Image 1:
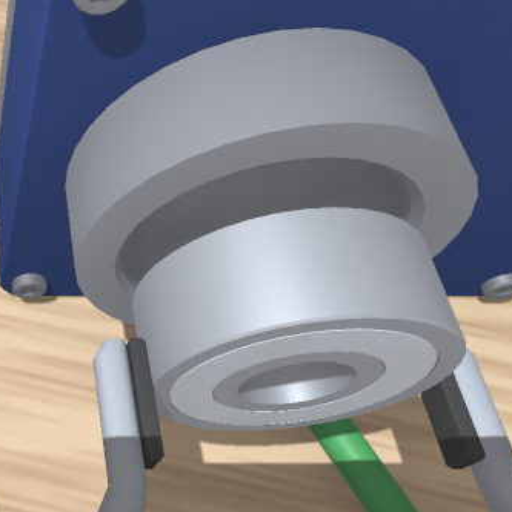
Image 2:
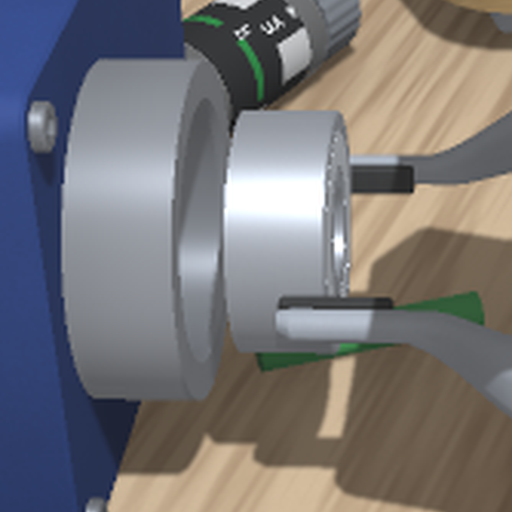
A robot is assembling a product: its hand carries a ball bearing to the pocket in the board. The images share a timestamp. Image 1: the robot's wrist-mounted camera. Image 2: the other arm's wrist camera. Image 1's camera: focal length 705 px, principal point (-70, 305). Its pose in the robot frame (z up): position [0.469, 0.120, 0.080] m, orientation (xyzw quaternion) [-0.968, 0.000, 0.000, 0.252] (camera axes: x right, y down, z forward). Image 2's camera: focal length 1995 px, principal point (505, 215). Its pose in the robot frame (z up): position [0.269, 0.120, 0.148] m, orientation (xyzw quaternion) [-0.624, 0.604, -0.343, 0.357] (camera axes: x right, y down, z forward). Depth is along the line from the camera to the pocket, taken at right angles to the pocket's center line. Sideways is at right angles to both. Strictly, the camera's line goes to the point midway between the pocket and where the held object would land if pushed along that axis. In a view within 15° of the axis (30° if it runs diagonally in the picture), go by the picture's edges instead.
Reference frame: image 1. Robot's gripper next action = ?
It's lined up and straight, so slide it straight in.
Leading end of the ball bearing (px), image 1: (269, 288)
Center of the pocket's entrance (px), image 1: (259, 251)
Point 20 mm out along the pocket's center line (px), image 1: (296, 389)
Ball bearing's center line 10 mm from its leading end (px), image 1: (288, 357)
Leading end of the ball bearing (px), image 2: (244, 230)
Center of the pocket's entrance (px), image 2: (204, 230)
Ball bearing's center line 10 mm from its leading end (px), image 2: (313, 232)
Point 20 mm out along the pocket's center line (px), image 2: (343, 232)
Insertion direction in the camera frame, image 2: [-1.00, -0.01, 0.03]
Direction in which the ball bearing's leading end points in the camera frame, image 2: [-1.00, -0.01, 0.03]
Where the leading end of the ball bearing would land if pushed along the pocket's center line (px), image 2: (204, 230)
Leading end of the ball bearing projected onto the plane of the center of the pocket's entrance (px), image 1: (259, 251)
